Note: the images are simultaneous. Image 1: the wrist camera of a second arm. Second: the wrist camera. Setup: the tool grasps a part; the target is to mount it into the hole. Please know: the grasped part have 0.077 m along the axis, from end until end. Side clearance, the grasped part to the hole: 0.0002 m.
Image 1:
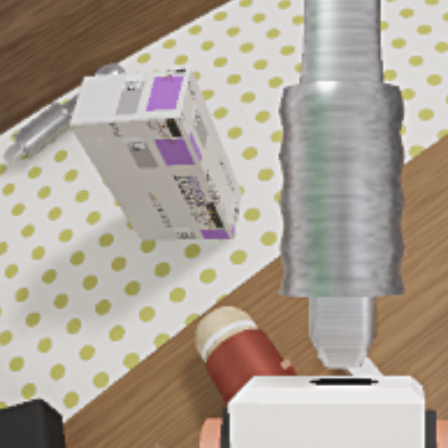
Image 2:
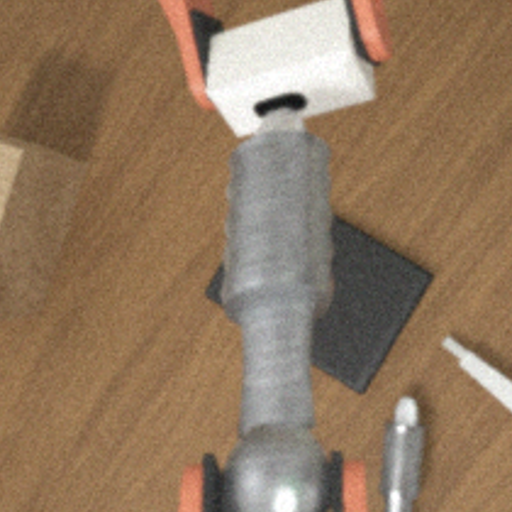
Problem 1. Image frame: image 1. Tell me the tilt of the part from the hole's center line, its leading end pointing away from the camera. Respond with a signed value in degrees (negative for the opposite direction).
0
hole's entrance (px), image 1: (344, 381)
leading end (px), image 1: (343, 366)
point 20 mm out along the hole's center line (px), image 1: (343, 241)
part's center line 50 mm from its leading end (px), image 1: (342, 17)
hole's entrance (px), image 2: (280, 105)
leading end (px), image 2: (280, 115)
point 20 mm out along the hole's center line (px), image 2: (277, 193)
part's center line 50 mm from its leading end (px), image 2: (276, 369)
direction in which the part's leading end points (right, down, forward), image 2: [-0.03, -0.90, 0.42]
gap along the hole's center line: 2.3 mm
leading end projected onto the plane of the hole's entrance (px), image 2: (280, 105)
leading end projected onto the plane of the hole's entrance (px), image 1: (343, 381)
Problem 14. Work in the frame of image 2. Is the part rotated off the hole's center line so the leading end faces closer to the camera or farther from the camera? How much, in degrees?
0°
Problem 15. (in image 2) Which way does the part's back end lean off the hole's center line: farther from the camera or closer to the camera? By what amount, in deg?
0°
